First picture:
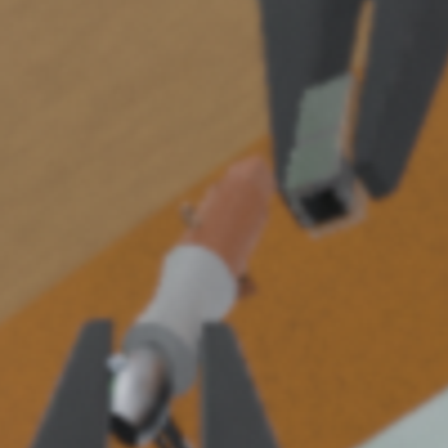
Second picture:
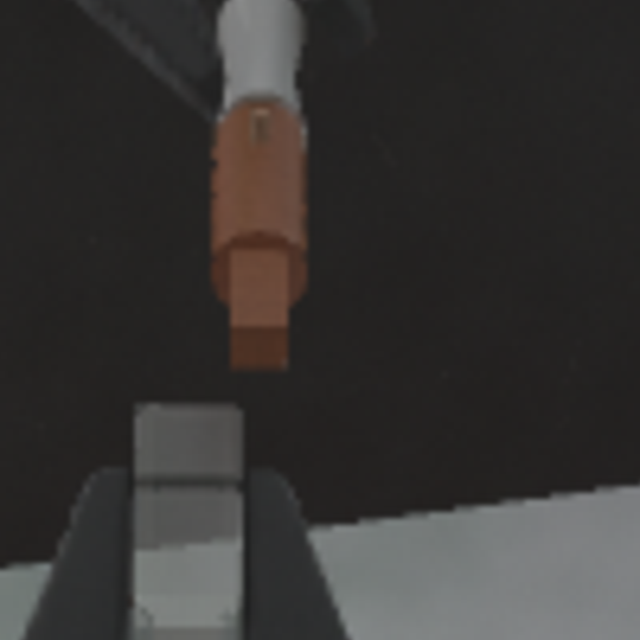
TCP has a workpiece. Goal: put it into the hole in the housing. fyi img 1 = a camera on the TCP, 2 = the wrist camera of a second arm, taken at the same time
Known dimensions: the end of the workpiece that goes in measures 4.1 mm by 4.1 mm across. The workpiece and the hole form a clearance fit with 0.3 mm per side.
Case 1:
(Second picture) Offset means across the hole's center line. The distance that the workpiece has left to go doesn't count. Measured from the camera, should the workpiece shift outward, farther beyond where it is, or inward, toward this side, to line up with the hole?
Outward

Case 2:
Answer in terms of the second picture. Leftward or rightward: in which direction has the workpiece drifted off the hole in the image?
Rightward

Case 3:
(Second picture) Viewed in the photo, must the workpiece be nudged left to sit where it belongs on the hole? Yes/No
Yes

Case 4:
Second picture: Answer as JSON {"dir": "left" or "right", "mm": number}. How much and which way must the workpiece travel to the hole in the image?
{"dir": "left", "mm": 5.1}

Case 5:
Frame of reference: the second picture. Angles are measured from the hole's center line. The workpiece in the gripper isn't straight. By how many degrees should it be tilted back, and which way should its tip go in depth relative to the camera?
8.7°, tip toward the camera

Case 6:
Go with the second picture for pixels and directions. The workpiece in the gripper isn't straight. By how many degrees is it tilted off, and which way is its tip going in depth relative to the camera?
8.7°, tip away from the camera

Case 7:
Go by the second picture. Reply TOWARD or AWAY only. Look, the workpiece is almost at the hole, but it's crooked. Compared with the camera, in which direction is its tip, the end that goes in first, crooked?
AWAY
